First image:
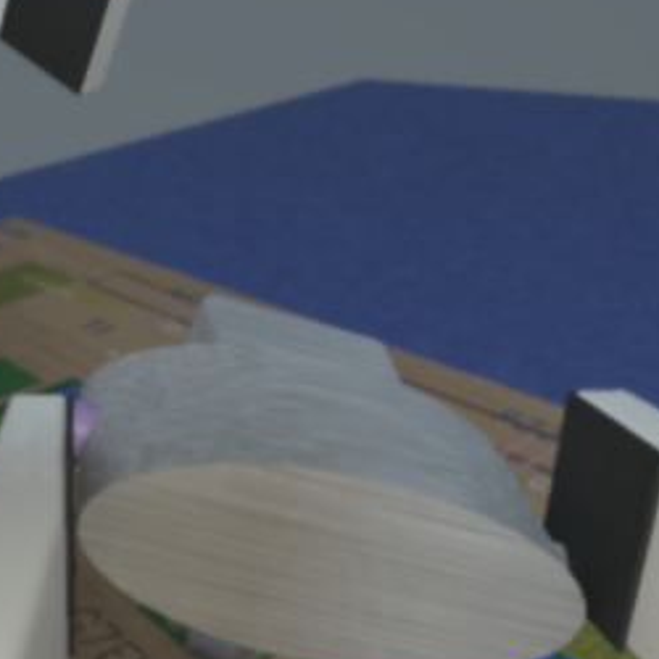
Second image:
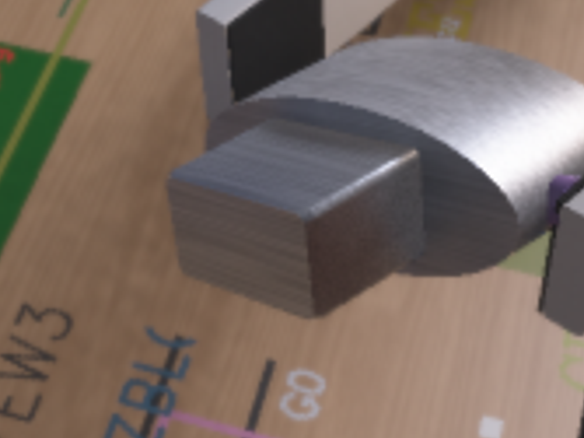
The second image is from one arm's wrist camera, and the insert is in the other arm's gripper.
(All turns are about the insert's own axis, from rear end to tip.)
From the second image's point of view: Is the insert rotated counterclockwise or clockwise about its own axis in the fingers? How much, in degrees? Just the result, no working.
counterclockwise, 17°
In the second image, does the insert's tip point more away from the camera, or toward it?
toward
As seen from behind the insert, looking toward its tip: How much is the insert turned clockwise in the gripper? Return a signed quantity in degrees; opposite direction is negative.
17
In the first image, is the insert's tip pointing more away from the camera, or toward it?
away
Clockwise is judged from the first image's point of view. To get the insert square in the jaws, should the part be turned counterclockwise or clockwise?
counterclockwise
